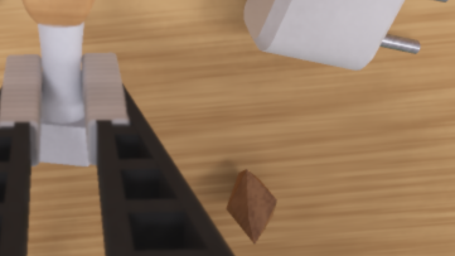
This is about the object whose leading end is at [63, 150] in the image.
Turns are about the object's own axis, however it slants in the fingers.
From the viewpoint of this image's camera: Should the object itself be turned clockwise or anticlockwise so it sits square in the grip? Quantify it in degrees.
12° anticlockwise
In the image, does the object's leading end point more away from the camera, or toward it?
away
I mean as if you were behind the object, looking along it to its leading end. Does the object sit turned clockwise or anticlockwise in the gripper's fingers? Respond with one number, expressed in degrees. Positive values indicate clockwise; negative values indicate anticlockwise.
12
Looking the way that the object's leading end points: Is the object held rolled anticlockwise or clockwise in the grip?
clockwise
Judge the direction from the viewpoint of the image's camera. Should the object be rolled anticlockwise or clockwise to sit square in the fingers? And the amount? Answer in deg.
12° anticlockwise
